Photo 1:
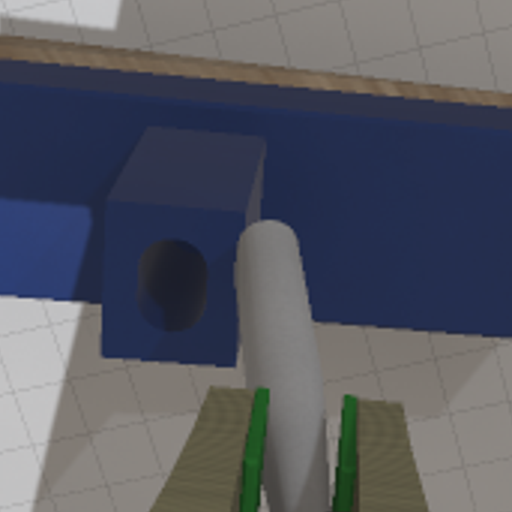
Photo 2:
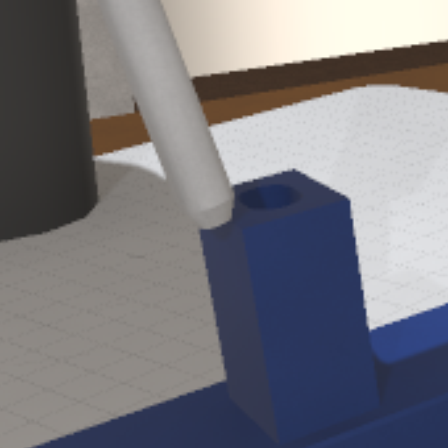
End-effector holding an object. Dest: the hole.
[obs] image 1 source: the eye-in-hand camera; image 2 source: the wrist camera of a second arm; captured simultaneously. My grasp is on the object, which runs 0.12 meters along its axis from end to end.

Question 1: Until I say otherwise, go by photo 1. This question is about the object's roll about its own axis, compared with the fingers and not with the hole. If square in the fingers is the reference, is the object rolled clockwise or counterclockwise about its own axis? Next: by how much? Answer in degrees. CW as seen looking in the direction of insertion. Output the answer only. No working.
1.9 degrees clockwise
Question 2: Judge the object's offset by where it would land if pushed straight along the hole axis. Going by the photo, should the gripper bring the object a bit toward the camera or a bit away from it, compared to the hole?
A bit away from the camera, 10.0 mm.
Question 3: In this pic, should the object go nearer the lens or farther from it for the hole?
Farther
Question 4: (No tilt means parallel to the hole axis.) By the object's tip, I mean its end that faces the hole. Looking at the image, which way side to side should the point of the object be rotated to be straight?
Right
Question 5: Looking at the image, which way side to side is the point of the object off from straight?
Left
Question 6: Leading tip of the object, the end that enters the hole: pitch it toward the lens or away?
Away
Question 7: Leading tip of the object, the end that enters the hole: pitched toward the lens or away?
Toward the lens
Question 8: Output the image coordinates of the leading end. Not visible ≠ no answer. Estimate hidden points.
x=264, y=248
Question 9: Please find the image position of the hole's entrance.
x=172, y=285
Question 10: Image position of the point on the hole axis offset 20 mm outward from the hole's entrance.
x=153, y=338
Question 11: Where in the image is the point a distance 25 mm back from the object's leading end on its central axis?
x=276, y=336
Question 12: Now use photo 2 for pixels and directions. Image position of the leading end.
x=214, y=222
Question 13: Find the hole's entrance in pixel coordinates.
x=269, y=197
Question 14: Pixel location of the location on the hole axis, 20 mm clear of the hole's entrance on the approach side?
x=252, y=93
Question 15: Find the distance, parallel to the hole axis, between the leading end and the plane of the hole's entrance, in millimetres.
0.9 mm
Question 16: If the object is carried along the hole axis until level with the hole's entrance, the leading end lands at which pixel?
x=215, y=226
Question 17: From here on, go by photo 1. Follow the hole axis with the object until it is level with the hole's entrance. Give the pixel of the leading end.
x=264, y=246
